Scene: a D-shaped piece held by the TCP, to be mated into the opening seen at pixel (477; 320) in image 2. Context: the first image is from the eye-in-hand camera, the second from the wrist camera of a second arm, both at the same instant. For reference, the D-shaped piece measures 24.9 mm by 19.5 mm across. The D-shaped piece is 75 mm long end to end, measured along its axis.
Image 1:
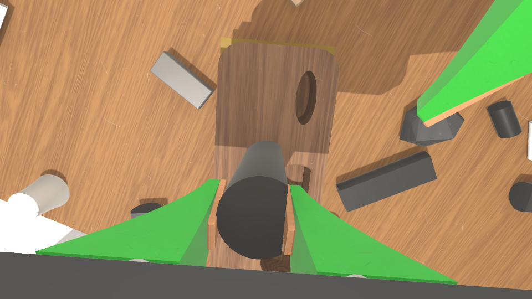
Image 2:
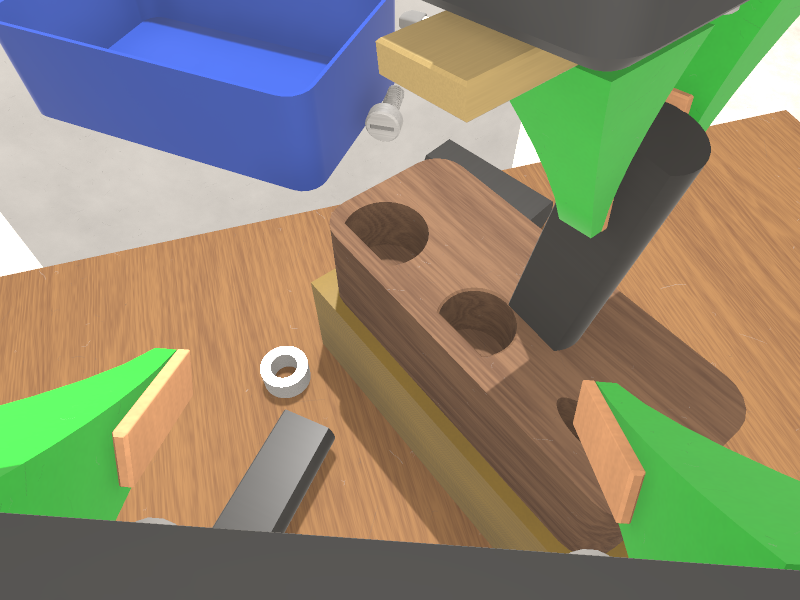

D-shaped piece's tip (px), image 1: x=265, y=163
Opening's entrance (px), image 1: x=295, y=187
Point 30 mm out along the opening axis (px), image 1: x=302, y=212
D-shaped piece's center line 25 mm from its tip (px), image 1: x=264, y=175
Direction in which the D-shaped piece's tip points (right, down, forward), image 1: [0.04, -0.16, 0.99]
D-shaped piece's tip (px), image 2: x=545, y=316
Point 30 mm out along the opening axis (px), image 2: x=489, y=260
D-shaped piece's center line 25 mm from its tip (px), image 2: x=572, y=270
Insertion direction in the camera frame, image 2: [0.00, 0.59, 0.81]
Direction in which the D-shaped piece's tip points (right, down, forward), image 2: [-0.09, 0.54, 0.84]
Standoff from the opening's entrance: 1.5 mm
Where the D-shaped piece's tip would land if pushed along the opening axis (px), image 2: x=544, y=318
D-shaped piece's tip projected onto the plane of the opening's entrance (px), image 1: x=265, y=162
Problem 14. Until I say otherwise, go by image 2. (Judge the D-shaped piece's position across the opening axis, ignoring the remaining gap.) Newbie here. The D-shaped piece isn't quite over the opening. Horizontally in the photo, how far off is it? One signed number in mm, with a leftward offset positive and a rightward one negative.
-20.3 mm
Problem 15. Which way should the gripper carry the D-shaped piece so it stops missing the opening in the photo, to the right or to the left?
It should carry it to the left.
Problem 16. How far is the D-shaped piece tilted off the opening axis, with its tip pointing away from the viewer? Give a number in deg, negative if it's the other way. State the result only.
1
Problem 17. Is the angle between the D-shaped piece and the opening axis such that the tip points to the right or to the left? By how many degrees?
Left, 6°
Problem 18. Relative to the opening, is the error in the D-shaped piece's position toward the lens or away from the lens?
Away from the lens
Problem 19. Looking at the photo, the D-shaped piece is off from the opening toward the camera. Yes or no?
No
